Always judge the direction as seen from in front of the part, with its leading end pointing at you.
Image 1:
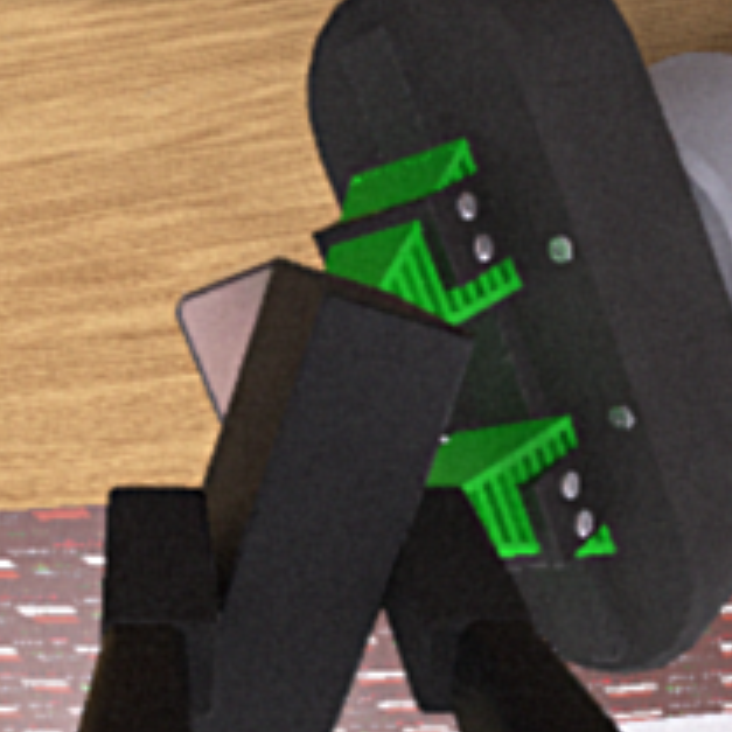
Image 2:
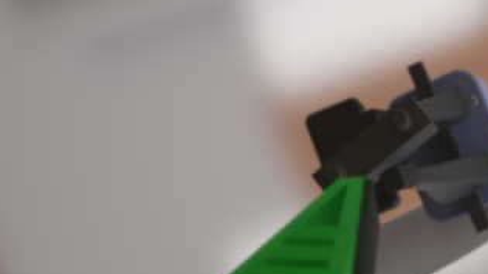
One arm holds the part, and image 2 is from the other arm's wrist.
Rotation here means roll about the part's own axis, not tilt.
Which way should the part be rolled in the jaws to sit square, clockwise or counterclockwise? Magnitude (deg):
clockwise, 16°

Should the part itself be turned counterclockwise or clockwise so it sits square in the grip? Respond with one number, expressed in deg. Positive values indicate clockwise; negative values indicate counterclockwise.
16
